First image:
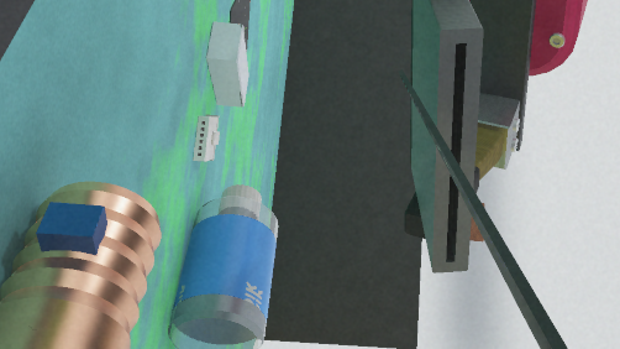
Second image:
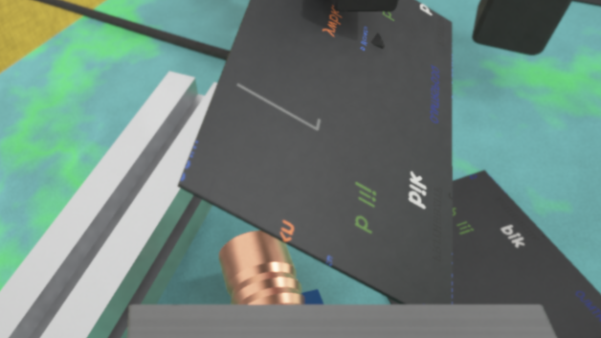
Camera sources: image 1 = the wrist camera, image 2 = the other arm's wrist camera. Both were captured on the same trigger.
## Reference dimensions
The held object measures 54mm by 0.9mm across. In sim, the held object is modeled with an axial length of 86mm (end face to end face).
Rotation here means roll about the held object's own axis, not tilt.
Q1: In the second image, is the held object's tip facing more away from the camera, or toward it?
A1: Toward
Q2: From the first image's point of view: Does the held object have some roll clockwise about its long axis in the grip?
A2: No
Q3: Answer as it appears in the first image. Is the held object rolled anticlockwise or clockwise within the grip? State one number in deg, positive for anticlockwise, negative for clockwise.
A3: 27
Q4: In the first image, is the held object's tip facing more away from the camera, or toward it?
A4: Away
